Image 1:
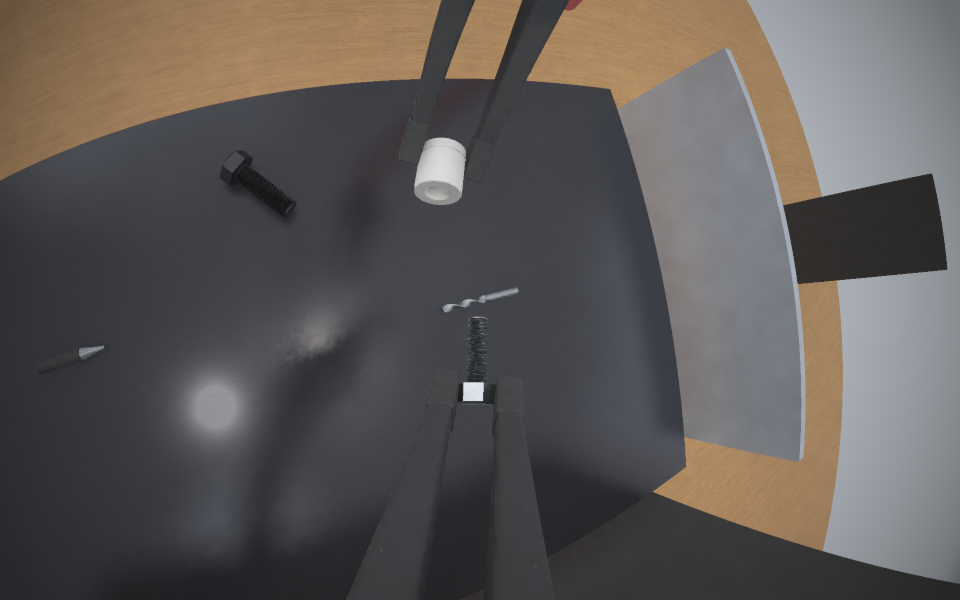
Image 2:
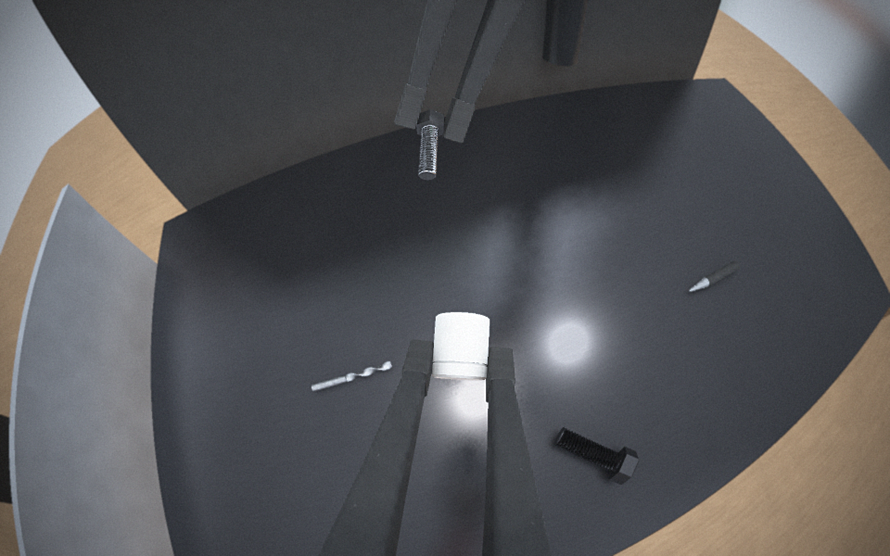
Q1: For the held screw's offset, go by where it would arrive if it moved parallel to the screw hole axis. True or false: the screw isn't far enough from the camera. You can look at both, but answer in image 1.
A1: True

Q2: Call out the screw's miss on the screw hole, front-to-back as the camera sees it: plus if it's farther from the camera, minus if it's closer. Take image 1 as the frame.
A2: -8 mm

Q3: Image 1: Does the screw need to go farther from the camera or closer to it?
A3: Farther from the camera, by 8 mm.

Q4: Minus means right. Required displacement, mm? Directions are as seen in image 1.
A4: 22 mm

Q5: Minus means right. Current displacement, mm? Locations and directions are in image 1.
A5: -22 mm

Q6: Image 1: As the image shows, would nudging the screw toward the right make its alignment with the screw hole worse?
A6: Yes

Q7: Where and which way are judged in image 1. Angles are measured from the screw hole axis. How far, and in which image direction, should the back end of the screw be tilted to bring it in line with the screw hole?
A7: 2.6° to the left

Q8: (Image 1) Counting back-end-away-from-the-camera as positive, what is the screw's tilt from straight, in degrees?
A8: -2.8 degrees

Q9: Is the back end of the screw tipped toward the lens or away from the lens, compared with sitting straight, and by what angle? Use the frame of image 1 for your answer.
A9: Toward the lens, 2.8°

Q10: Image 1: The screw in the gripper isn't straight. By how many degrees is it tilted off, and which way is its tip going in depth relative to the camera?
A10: 2.8°, tip away from the camera
